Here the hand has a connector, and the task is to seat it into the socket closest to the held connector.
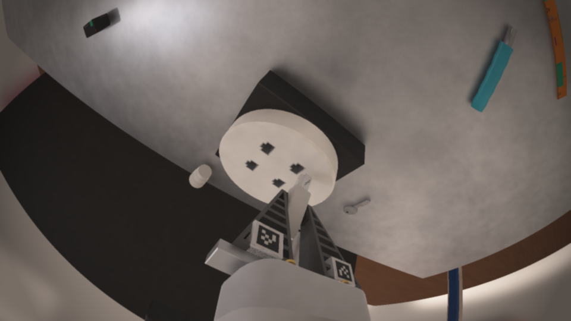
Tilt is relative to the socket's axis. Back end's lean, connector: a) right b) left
b
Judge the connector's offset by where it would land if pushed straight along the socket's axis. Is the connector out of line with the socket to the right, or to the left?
right
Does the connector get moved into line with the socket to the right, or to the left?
left
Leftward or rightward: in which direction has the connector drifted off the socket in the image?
Rightward
